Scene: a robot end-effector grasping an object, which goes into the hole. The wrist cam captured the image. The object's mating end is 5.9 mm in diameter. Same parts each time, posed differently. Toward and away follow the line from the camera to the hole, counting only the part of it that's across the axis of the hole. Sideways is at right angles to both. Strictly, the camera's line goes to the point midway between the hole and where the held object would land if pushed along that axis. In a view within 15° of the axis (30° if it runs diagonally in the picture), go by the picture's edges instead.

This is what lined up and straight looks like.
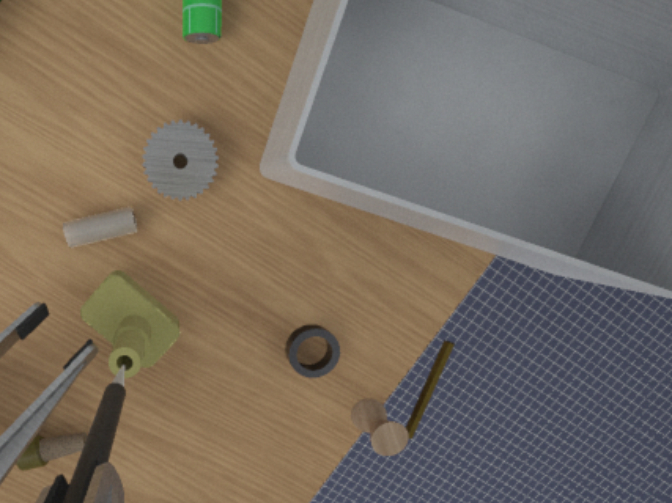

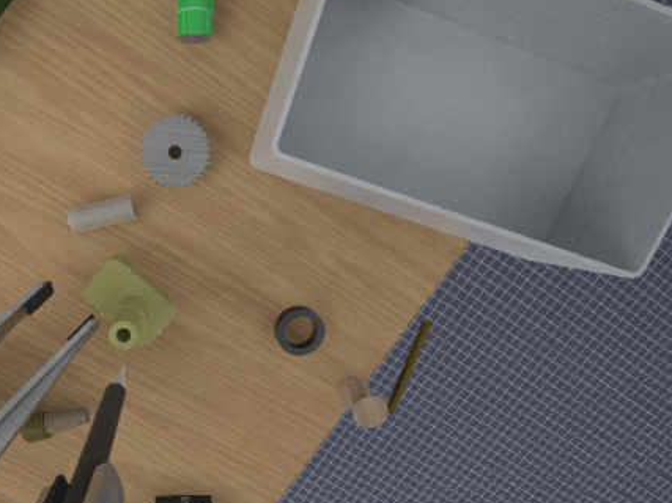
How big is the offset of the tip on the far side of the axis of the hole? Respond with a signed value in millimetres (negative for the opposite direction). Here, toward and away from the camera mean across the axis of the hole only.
4.7
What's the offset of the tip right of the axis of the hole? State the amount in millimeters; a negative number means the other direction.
4.6
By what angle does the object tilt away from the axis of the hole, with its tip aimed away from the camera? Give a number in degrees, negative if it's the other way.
0

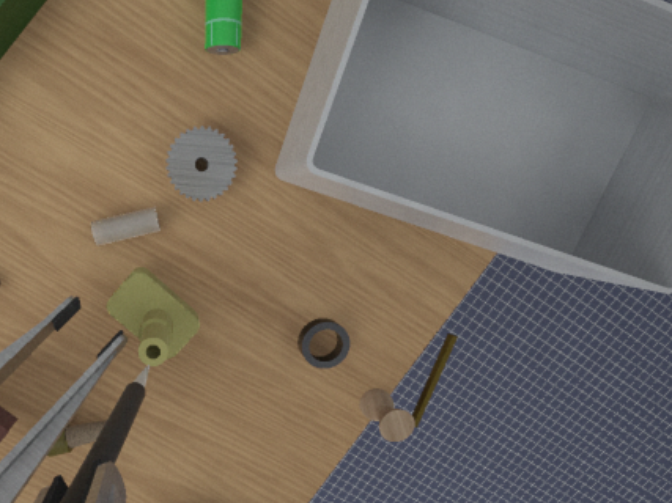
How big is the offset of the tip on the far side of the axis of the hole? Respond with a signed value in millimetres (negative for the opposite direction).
-0.5
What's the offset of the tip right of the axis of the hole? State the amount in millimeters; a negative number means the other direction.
-1.1

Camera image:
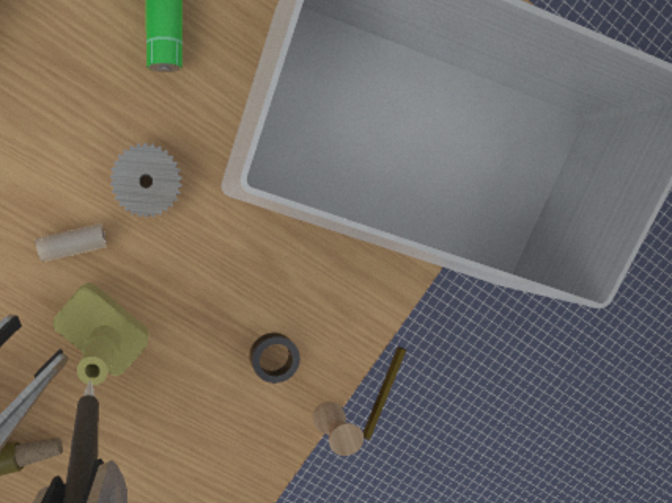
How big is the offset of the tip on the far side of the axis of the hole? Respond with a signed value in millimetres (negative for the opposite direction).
-2.1
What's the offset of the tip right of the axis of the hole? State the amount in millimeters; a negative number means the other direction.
0.9
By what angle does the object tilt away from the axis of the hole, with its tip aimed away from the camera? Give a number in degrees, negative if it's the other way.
5

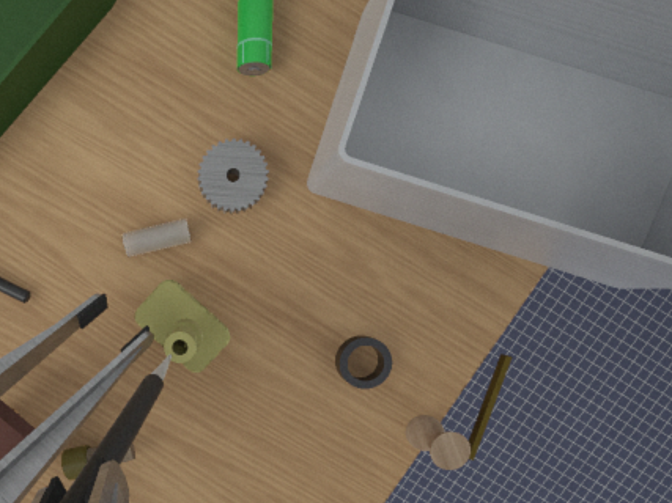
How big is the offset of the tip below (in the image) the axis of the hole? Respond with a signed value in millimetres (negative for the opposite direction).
1.7
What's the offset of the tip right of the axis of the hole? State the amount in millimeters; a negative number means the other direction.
-3.0
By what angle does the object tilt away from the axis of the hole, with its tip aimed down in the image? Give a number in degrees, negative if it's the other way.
-12

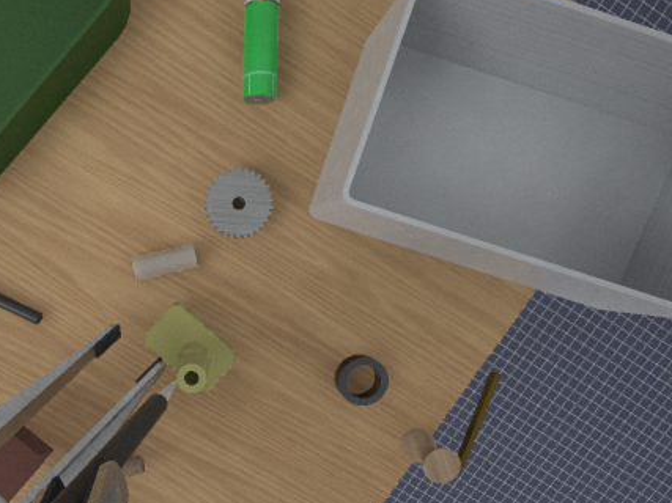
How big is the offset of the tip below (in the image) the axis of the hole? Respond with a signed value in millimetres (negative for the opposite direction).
-4.0
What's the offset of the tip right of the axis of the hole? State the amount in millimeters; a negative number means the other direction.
-6.0
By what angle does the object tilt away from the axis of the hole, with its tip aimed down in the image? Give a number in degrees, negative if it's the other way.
-3
